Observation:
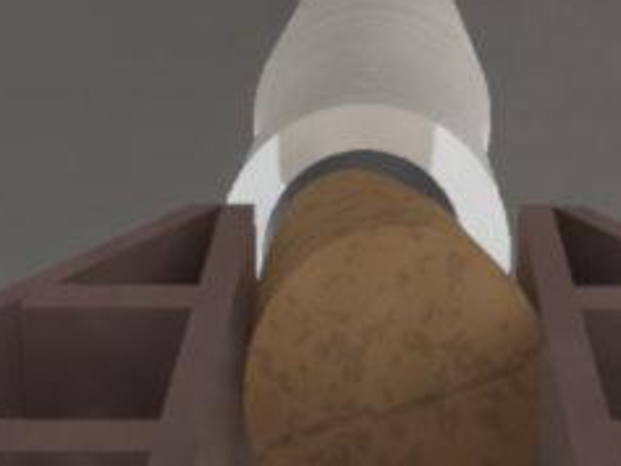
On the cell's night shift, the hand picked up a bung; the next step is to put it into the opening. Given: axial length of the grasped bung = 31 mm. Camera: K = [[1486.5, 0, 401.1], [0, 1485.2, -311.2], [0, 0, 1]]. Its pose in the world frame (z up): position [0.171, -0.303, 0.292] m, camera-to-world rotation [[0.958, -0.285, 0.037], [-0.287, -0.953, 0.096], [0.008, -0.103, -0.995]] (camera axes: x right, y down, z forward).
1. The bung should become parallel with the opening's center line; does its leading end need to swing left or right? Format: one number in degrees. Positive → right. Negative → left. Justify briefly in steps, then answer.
Leading end at [353, 251]
30 mm back along its center line: [396, 382]
If it were straight, that would be at [336, 441]
The difference has a component of 60.0 px right
At about 23.03 px/mm, that's 60.0 / 23.03 = 2.6 mm
Its tail end leans asin(2.6 / 30) = 5° that way, so its leading end points left
=> 5
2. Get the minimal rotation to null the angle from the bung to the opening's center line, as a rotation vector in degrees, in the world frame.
[3, -6, 0]
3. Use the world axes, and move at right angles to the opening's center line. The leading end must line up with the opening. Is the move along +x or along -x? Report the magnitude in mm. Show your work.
Move right ≈ 0.6 mm, along [0.96, -0.29, 0.00]
Move toward the bottom of the picture ≈ 0.7 mm, along [-0.29, -0.96, 0.00]
x: 0.6 × 0.96 + 0.7 × -0.29 = 0.4 mm
=> +x, 0.4 mm
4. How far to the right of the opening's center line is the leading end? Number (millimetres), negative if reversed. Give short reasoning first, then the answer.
Leading end at [353, 251], opening at [363, 253]
Gap along the axis ≈ 2.1 mm
Pushed straight in, it lands at [354, 242]
Its miss has a component of 9.7 px left
Scale that way ≈ 15.45 px/mm
Offset = 9.7 / 15.45 = 0.6 mm
=> -0.6
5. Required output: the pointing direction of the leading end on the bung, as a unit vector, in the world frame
[-0.11, -0.05, -0.99]
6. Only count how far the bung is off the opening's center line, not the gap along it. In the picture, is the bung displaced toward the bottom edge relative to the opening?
No
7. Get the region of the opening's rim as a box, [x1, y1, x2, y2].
[262, 149, 464, 358]
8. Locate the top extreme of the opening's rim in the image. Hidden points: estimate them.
[364, 149]
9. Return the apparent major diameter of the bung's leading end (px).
166 px
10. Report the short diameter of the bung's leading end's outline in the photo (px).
156 px
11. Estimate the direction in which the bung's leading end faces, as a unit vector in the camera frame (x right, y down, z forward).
[-0.10, 0.18, 0.98]
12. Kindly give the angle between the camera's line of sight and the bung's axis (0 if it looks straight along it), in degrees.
11°
